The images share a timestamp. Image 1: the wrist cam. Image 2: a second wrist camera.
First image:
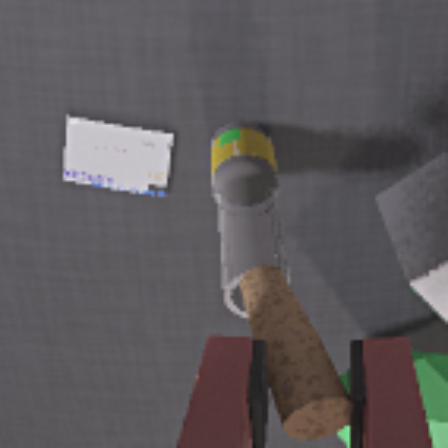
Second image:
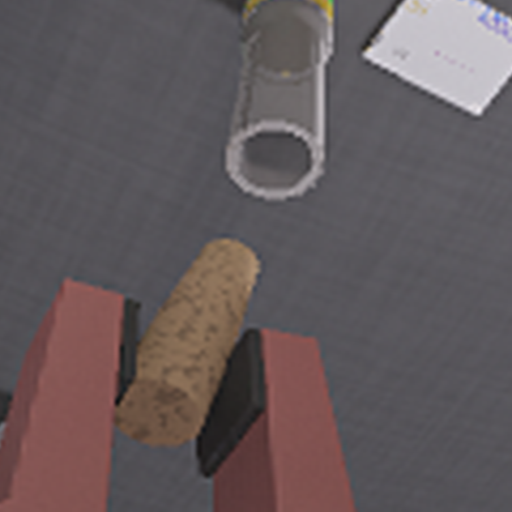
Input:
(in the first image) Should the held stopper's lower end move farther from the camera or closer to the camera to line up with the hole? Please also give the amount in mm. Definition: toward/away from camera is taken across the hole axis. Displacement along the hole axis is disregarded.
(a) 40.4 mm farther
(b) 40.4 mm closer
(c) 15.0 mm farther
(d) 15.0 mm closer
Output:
c
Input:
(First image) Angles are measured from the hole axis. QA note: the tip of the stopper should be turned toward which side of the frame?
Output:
Right
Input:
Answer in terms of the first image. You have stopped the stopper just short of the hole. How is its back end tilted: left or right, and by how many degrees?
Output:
Right, 9°
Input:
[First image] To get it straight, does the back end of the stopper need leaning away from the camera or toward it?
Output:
Toward the camera
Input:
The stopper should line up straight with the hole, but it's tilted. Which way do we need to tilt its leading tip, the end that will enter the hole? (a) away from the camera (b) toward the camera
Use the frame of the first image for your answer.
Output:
a
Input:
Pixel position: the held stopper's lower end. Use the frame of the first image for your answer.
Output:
(262, 280)
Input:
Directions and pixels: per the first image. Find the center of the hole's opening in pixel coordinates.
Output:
(257, 296)
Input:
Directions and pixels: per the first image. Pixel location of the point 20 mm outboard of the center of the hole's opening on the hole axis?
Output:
(265, 357)
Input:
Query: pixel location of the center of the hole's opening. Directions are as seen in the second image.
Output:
(274, 160)
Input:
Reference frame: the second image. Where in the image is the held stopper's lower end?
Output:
(228, 263)
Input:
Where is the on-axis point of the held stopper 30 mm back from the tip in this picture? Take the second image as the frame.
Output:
(172, 374)
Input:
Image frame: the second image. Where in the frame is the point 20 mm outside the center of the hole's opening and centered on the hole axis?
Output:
(266, 231)
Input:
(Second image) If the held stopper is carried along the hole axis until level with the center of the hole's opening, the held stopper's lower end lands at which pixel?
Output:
(235, 224)
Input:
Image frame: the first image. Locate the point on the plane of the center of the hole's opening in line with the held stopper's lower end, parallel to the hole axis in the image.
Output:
(258, 249)
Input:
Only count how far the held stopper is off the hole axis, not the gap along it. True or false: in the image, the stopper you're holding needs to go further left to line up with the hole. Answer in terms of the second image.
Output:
False
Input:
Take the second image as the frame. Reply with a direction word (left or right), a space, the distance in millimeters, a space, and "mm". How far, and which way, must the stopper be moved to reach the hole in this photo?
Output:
right 4.8 mm
